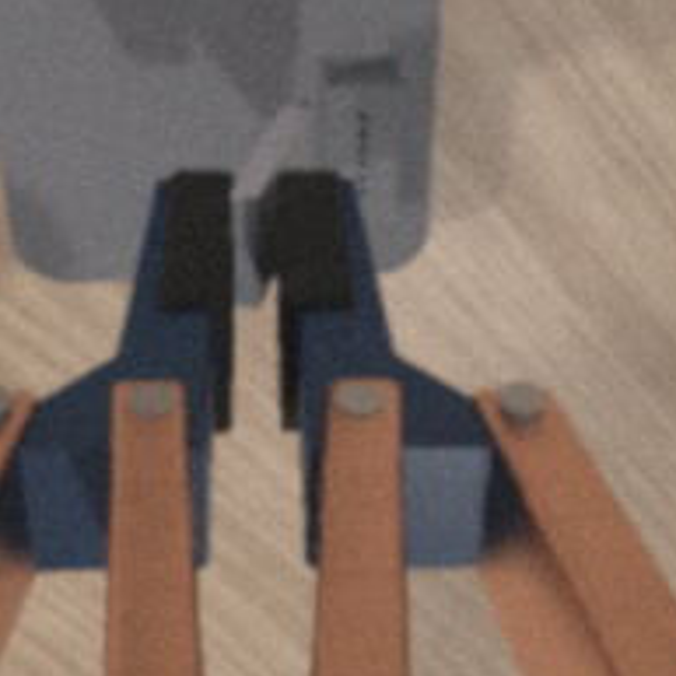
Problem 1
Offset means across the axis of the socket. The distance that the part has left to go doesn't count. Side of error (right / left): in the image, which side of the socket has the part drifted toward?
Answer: Left
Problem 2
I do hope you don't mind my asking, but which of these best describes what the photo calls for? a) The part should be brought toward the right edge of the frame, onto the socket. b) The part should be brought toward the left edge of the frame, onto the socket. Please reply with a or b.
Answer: a
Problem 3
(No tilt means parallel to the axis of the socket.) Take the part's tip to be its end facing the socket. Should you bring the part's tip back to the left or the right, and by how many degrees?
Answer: The left, 15°
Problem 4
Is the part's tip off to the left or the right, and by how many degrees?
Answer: The right, 15°
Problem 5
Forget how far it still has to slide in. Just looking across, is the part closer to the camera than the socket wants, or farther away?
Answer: closer
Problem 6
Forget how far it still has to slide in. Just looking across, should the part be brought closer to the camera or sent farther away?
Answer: farther away
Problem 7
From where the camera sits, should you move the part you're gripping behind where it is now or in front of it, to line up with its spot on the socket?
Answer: Behind
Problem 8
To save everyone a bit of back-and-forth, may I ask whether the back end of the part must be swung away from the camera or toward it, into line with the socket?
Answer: Away
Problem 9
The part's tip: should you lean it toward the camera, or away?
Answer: toward
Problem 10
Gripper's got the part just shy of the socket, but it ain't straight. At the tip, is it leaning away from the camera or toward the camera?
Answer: Away
